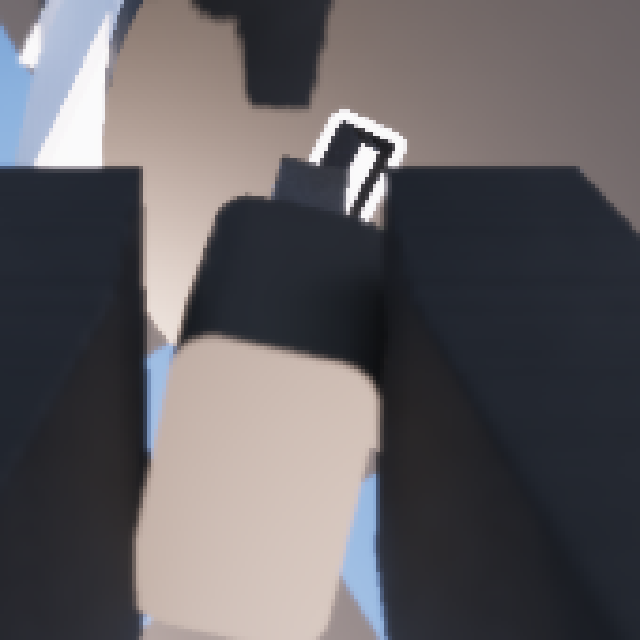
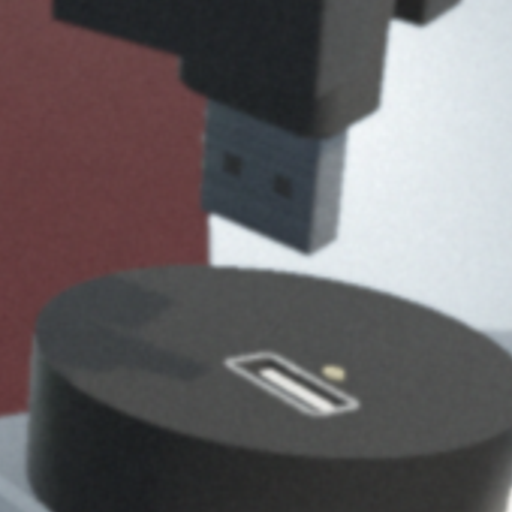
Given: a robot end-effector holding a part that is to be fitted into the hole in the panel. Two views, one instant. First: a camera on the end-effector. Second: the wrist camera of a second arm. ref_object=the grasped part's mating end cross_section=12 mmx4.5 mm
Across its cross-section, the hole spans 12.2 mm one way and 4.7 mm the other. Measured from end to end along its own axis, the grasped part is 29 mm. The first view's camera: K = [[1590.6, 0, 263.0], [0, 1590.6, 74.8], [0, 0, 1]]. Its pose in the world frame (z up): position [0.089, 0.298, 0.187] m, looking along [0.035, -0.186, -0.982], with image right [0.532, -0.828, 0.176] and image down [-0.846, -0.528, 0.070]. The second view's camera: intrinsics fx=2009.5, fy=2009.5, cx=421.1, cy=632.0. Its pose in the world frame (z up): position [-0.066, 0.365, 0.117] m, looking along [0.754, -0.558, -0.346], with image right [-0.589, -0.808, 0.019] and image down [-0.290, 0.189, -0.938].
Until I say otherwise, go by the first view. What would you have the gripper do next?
Swing the part's tail end 10.7° right, pivoting on its tip. Turn it 15.6° clockwise, as seen from its tail end. Shift the part 3.2 mm right and 3.7 mm to the far side. Then guide it straight in.
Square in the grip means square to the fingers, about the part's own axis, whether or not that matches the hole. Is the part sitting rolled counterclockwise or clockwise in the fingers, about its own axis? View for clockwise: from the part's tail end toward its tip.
Clockwise
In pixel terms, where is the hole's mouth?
(331, 203)
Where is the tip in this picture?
(298, 248)
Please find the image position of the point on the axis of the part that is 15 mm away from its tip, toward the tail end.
(277, 355)
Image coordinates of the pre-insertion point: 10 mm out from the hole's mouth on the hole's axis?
(351, 251)
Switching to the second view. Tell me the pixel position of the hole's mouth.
(291, 383)
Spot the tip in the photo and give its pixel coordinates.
(268, 226)
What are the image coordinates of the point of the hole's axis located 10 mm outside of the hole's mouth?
(305, 280)
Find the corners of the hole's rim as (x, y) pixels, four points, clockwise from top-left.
(230, 363), (269, 356), (353, 404), (314, 412)
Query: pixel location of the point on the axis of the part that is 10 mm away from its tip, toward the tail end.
(277, 120)
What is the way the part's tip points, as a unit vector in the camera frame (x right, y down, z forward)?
[-0.12, 0.77, 0.63]
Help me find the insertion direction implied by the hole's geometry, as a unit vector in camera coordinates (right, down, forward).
[-0.16, 0.87, 0.47]
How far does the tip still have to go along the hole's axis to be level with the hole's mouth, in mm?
15.5 mm
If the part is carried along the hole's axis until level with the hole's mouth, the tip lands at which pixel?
(247, 390)
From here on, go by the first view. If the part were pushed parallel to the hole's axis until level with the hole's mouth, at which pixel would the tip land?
(274, 173)
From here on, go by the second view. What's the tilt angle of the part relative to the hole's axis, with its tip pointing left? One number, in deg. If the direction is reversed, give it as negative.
-1.9
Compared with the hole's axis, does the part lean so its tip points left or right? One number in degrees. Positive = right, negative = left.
1.9
